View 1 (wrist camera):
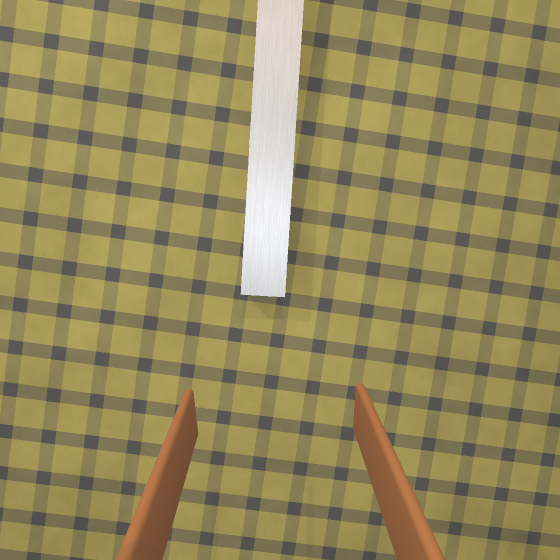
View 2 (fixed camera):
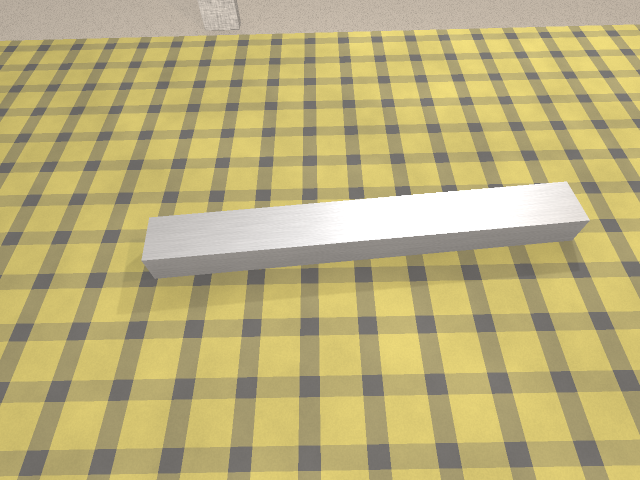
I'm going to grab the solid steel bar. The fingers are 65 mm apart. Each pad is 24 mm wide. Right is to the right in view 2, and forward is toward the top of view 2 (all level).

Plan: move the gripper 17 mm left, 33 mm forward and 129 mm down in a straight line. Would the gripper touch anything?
Yes.
